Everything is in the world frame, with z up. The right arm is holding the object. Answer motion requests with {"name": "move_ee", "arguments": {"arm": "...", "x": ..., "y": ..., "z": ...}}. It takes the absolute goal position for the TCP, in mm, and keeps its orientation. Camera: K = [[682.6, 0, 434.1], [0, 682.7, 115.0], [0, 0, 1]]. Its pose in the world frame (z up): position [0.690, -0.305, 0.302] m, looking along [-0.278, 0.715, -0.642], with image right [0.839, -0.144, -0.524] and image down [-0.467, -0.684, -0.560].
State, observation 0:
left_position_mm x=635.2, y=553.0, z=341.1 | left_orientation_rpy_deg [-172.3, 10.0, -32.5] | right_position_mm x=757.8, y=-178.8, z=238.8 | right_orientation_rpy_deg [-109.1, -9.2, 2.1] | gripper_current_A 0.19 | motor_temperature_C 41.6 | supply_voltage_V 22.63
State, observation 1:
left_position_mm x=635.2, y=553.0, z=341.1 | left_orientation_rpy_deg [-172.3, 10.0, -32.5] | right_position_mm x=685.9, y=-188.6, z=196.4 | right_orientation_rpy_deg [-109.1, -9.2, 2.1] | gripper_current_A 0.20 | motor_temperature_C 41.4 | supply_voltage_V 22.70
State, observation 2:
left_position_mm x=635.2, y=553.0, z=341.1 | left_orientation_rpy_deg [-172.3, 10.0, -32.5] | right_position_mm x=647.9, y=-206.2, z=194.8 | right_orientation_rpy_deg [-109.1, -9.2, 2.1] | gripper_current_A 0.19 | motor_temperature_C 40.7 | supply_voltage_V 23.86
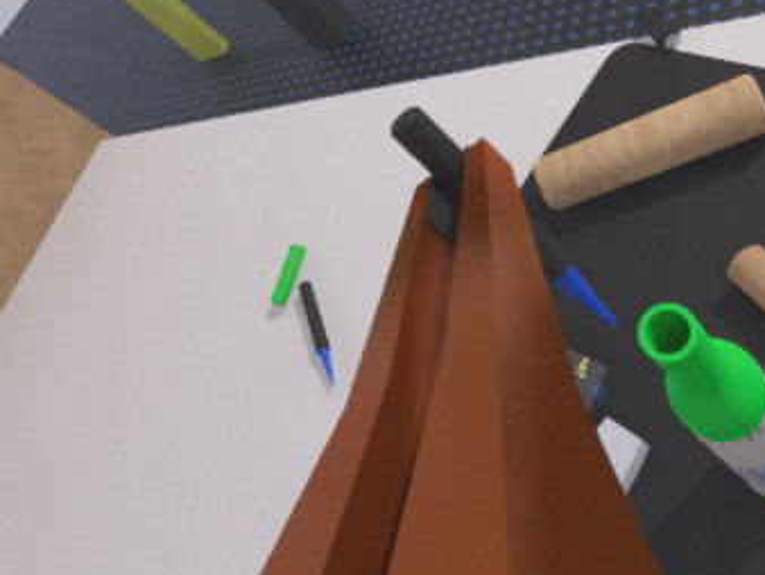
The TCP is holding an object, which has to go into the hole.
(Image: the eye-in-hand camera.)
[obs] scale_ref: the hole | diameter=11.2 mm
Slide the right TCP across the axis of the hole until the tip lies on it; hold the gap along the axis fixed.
{"name": "move_ee", "arguments": {"arm": "right", "x": 657.6, "y": -208.4, "z": 194.8}}
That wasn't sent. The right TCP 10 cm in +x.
{"name": "move_ee", "arguments": {"arm": "right", "x": 747.9, "y": -206.2, "z": 194.8}}
